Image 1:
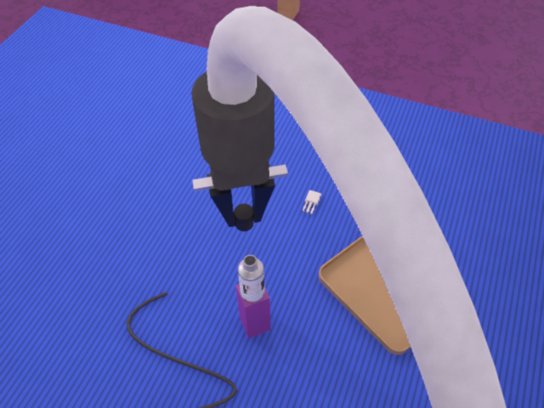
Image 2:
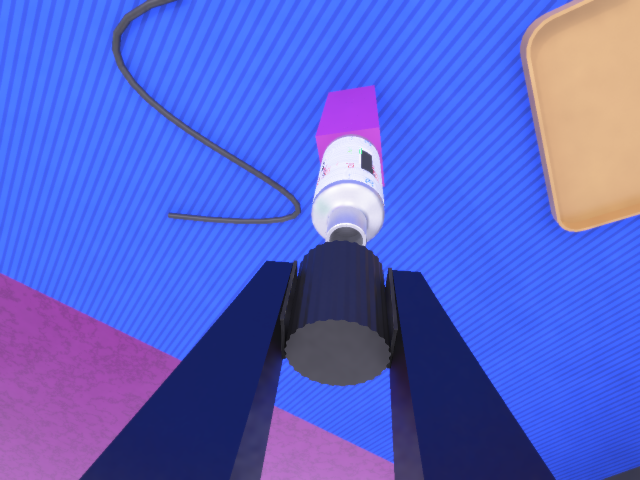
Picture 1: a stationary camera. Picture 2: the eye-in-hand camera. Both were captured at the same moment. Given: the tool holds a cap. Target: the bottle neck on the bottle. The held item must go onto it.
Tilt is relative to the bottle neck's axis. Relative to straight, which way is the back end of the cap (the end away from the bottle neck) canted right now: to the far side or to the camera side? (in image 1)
Camera side
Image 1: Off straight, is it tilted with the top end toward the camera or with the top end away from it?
Top toward
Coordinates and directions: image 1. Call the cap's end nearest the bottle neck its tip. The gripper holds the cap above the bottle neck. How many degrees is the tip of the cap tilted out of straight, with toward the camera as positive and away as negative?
-2°
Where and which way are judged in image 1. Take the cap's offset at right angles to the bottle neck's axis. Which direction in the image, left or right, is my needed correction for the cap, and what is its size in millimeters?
Right, 3.4 mm
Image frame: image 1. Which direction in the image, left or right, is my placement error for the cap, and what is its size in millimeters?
Left, 3.4 mm
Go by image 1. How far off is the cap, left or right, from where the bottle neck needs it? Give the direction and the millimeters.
3.4 mm left
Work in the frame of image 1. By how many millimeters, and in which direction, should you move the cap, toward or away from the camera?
22.0 mm toward the camera
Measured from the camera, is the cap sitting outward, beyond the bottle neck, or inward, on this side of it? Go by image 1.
Outward
